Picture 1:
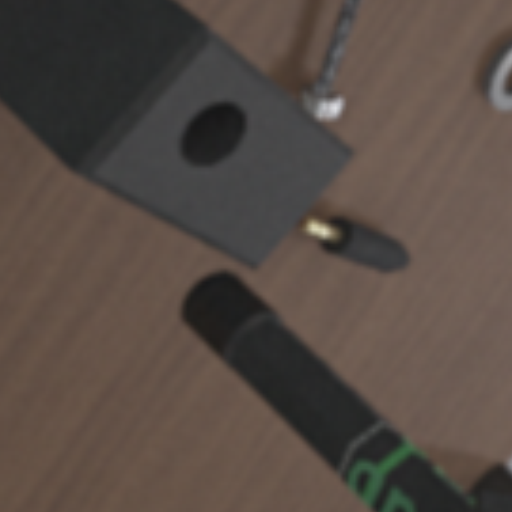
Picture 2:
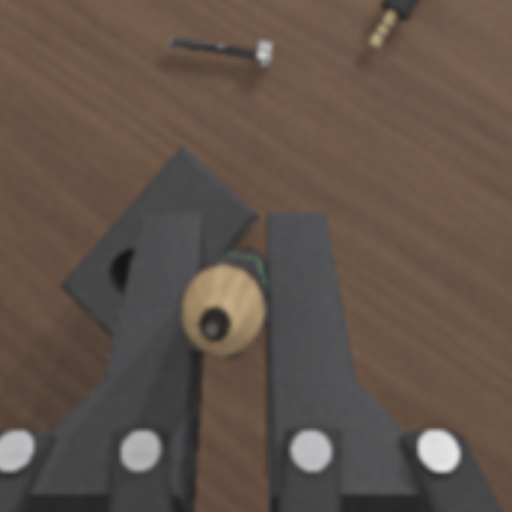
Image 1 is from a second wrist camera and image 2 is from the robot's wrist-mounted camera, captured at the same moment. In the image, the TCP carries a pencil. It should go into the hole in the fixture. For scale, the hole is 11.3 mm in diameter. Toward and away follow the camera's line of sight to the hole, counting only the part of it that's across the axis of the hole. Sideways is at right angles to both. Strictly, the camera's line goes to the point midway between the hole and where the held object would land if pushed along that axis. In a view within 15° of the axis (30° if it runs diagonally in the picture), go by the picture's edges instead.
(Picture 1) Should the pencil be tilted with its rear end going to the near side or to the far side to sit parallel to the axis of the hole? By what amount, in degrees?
0 deg

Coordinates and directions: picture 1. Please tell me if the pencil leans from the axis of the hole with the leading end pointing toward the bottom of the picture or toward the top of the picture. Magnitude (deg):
0 deg

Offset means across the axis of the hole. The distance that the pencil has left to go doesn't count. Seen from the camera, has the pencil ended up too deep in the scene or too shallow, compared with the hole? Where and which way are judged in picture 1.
Too deep

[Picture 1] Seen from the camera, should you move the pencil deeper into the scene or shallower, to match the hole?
Shallower
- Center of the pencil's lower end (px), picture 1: (207, 295)
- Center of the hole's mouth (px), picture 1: (214, 134)
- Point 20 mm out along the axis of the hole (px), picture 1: (297, 206)
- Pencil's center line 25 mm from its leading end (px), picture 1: (304, 389)
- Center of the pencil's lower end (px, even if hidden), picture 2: (245, 270)
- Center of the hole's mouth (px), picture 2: (131, 272)
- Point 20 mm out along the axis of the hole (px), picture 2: (118, 276)
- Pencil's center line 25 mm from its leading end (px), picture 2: (242, 275)
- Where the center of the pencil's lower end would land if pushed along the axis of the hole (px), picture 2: (245, 269)
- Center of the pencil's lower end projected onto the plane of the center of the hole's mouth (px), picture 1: (194, 283)

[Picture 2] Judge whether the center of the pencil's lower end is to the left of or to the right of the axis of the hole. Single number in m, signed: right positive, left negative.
0.028

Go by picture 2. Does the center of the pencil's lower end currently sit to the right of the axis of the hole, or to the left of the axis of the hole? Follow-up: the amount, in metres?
0.028 m right

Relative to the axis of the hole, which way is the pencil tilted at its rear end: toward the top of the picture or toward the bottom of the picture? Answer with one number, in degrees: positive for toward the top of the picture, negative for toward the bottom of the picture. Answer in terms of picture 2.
0
